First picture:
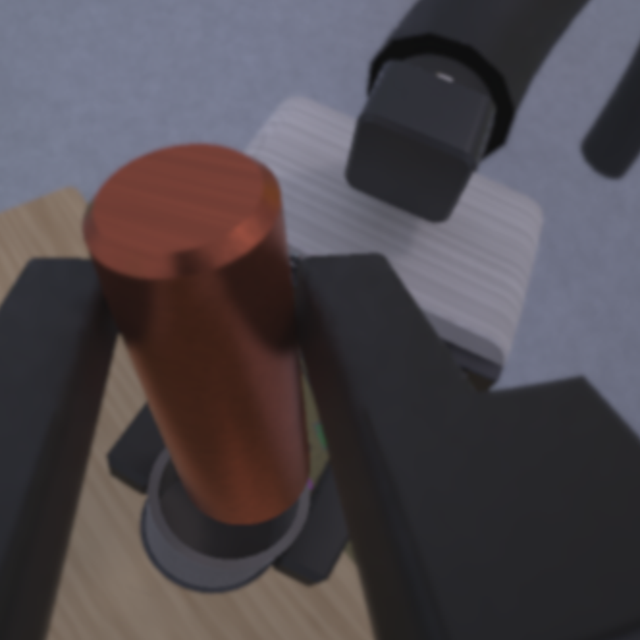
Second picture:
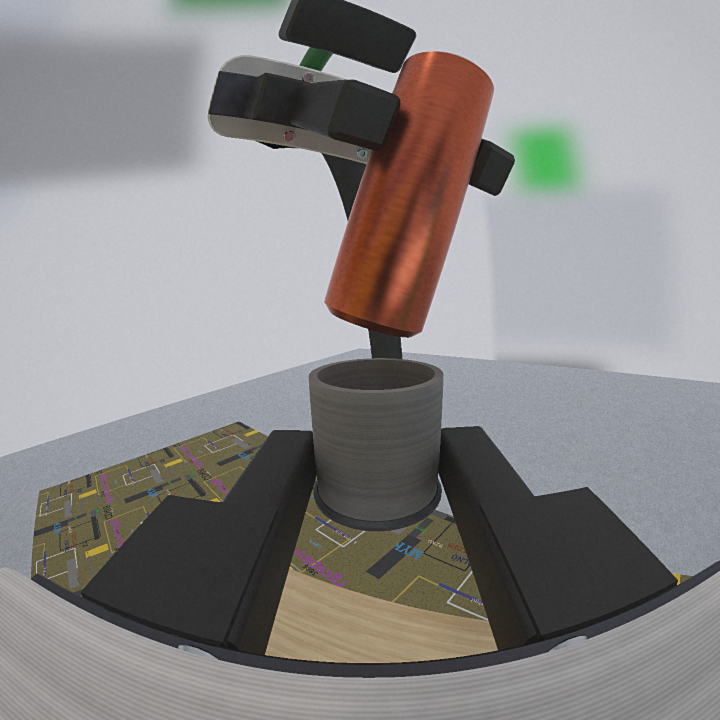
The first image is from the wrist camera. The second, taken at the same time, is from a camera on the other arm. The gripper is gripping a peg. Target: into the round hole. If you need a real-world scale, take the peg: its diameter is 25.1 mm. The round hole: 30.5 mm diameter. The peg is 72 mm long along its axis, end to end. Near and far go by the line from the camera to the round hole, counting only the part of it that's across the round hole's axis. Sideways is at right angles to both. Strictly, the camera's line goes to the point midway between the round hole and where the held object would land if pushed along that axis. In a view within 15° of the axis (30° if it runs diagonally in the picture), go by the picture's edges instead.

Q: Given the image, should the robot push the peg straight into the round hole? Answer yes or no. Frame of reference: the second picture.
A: No. Swing the peg's back end 18° left, pivoting on its tip. Then guide it straight in.
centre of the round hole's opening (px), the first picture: (229, 492)
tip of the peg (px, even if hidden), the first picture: (247, 471)
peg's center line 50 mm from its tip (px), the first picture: (206, 311)
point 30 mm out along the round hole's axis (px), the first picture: (251, 449)
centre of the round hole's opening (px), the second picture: (375, 372)
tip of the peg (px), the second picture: (371, 323)
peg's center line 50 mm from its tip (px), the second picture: (429, 137)
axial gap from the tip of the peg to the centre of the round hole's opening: 13 mm
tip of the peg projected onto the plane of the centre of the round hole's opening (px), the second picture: (372, 374)
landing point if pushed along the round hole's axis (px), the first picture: (238, 488)
